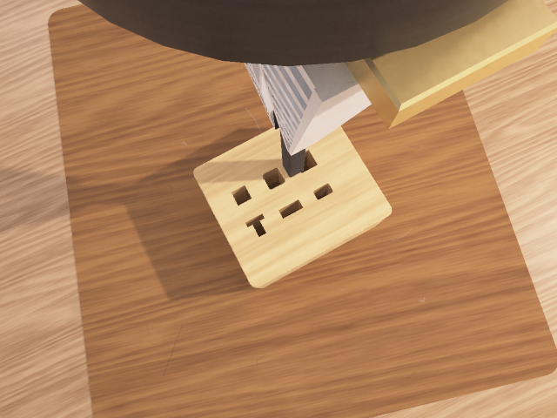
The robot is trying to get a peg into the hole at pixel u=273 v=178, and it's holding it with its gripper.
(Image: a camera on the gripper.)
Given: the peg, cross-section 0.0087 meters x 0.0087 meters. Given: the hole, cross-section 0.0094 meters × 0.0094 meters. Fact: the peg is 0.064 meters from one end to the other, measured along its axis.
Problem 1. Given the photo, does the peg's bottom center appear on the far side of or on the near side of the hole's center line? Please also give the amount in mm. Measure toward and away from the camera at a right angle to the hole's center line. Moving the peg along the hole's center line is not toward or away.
far side, 4.8 mm
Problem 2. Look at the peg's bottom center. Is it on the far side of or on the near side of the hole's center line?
far side
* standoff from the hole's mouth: 1.2 mm
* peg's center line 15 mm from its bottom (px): [293, 157]
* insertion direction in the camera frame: [0.04, 0.21, 0.98]
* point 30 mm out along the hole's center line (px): [270, 159]
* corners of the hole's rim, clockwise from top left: [261, 175], [277, 166], [285, 181], [269, 190]
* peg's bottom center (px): [293, 167]
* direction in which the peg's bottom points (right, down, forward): [0.04, 0.21, 0.98]
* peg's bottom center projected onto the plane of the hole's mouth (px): [293, 168]
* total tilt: 0°
